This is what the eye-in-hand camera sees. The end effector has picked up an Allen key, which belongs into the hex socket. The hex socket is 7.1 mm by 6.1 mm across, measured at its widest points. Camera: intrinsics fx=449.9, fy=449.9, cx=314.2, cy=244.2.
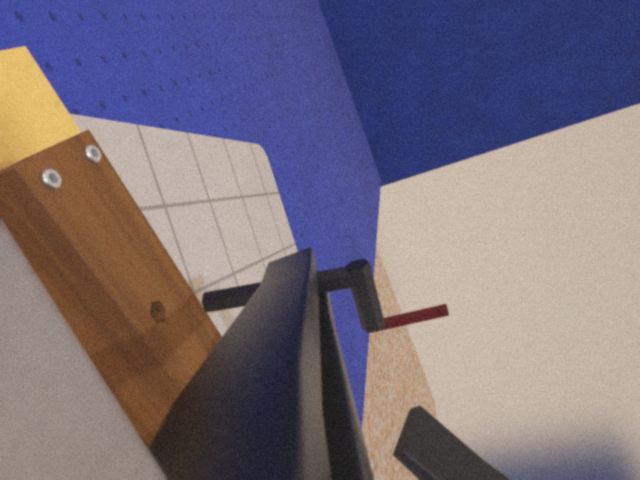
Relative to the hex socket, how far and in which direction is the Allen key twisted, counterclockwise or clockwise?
It's twisted 8° clockwise.

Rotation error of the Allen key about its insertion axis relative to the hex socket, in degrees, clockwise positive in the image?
+8

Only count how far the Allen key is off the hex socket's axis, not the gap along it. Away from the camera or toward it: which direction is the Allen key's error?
Away from the camera.

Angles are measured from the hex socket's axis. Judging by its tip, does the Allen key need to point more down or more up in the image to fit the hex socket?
down

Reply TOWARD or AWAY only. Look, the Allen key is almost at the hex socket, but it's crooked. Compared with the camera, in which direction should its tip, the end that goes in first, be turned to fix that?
AWAY
